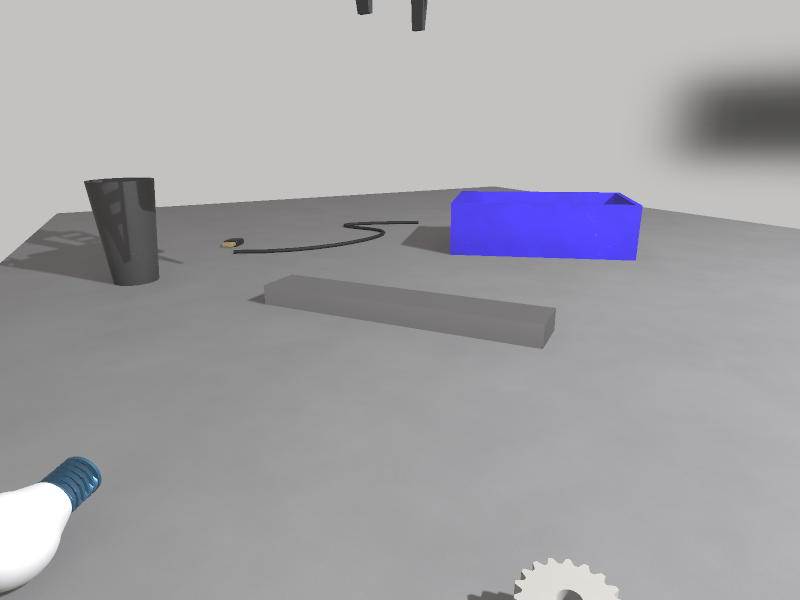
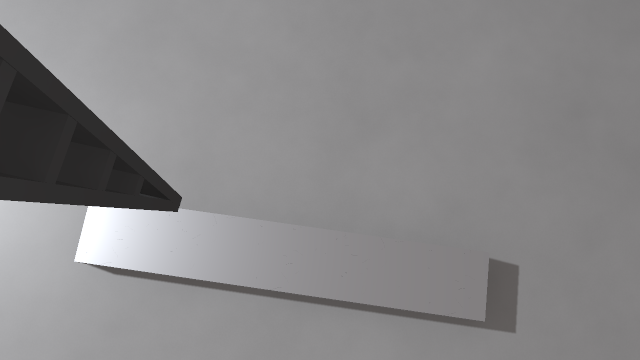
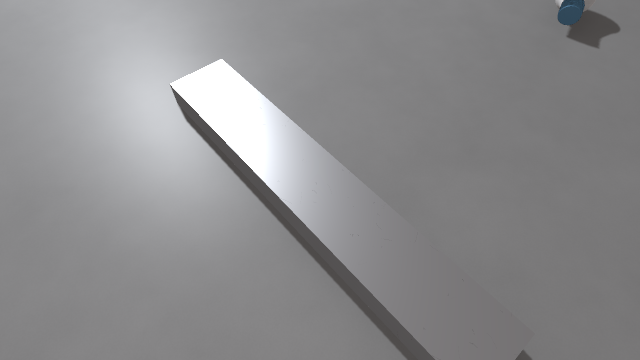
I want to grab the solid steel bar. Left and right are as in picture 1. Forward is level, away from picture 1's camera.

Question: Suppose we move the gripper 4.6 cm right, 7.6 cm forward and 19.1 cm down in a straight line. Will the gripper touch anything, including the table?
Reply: No.
